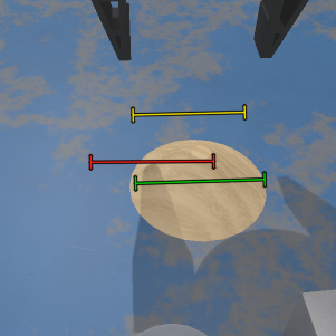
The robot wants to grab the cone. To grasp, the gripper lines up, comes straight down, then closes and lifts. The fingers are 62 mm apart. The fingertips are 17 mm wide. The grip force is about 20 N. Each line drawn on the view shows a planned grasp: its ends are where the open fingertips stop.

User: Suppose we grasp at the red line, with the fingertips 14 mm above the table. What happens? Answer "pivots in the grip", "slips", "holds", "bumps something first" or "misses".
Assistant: bumps something first
